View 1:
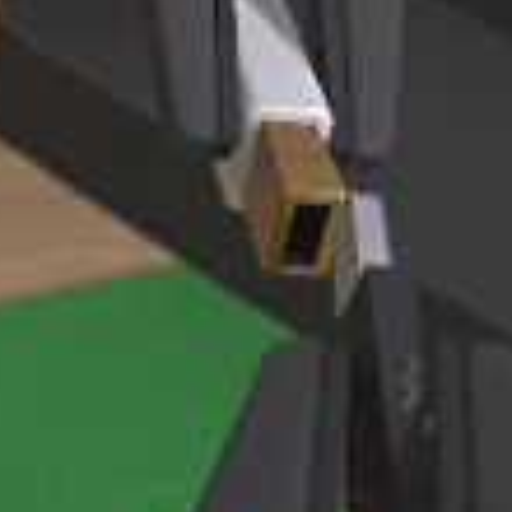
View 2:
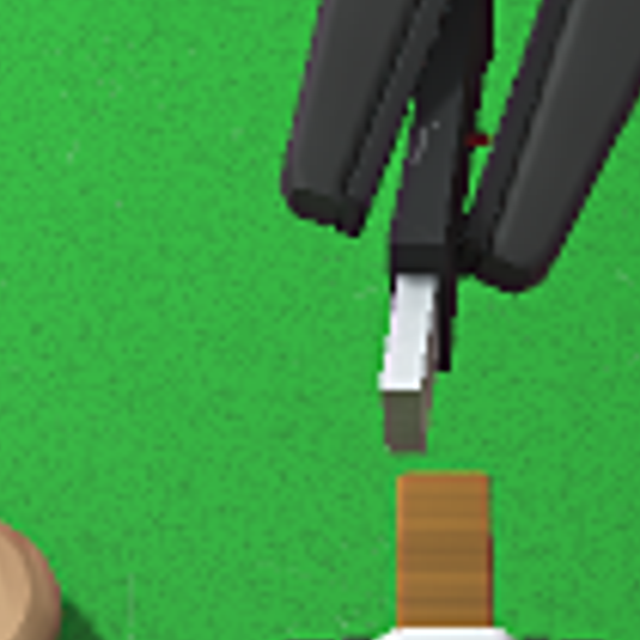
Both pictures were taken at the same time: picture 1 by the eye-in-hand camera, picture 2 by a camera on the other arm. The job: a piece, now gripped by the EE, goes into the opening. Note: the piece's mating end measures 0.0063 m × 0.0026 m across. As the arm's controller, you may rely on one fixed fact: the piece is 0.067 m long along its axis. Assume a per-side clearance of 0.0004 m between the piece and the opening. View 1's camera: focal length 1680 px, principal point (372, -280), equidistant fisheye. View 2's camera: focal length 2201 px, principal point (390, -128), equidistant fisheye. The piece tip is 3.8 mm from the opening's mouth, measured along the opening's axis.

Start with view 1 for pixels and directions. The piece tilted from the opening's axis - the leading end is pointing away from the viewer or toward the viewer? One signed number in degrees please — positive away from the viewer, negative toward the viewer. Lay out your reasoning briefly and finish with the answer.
Leading end at (354, 218)
30 mm back along its center line: (389, 489)
If it were straight, that would be at (446, 443)
The difference has a component of 29.6 px away from the viewer
At about 8.77 px/mm, that's 29.6 / 8.77 = 3.4 mm
Its back end leans asin(3.4 / 30) = 7° that way, so its leading end points toward the viewer
Answer: -7
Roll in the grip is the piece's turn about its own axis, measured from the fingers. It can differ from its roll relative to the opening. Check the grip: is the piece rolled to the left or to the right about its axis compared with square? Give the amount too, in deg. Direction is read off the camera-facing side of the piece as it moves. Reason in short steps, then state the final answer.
Across its leading end, its midline runs from (340, 216) to (368, 220)
Square in the fingers, that would run from (339, 219) to (368, 217)
So it's rolled about 18° to the right
Answer: Right, 18°
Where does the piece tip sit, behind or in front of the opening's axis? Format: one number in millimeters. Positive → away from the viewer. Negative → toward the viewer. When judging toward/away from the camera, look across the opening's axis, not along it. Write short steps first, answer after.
View 1: leading end at (354, 218), opening at (305, 235)
View 2: leading end at (402, 422), opening at (443, 510)
Let g be the gap along the axis, d the offset away from view 1's camera, and s the offset to the right in view 1
s ≈ 4.7 mm
In view 1 it looks 0.0 mm out along the axis: 0.62 g + 0.78 d - 0.02 s = 0.0
In view 2 it looks 5.8 mm out along the axis: 0.84 g - 0.46 d + 0.27 s = 5.8
Solving: g = 3.8 mm, d = -2.9 mm
Answer: -2.9
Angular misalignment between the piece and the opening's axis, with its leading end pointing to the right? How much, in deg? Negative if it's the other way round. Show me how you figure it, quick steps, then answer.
Leading end at (354, 218)
30 mm back along its center line: (389, 489)
If it were straight, that would be at (446, 443)
The difference has a component of 70.3 px to the left
At about 13.22 px/mm, that's 70.3 / 13.22 = 5.3 mm
Its back end leans asin(5.3 / 30) = 10° that way, so its leading end points to the right
Answer: 10
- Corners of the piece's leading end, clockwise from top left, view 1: (351, 192), (379, 196), (357, 244), (329, 239)
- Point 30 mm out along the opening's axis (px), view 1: (385, 455)
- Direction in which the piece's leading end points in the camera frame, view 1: [-0.10, -0.47, 0.87]
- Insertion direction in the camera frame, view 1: [-0.24, -0.32, 0.92]
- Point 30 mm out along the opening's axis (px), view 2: (438, 171)
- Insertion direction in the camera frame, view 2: [0.00, 0.65, -0.76]
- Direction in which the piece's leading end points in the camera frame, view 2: [-0.10, 0.50, -0.86]
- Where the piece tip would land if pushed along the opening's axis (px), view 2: (402, 470)
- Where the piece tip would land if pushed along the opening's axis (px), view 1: (344, 195)
